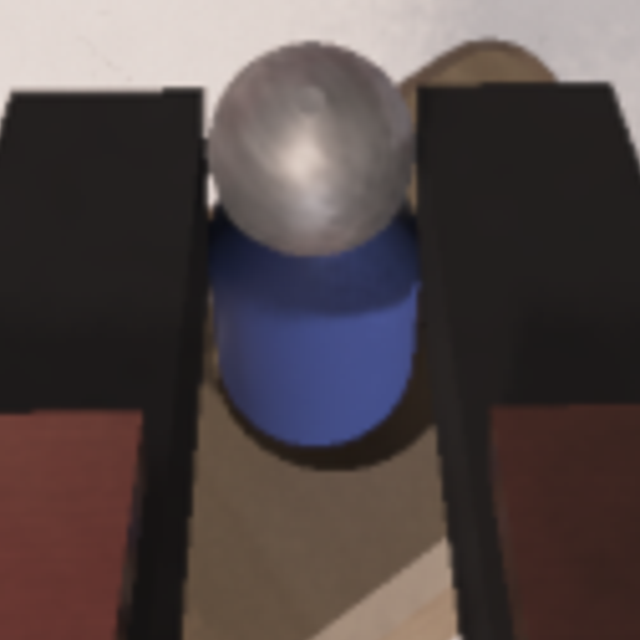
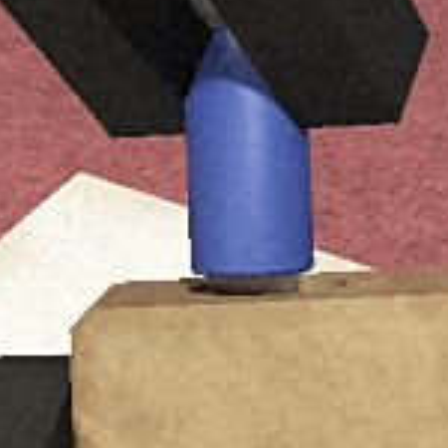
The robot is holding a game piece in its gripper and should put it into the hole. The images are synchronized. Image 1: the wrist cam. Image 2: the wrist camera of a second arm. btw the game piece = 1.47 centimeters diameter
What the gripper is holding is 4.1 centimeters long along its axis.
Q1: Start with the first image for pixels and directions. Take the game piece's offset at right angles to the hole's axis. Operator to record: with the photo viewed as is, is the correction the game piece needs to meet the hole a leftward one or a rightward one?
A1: Rightward

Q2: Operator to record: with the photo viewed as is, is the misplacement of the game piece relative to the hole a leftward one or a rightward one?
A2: Leftward

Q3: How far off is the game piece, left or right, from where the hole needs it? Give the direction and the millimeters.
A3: 1 mm left

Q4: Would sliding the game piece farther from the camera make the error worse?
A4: No
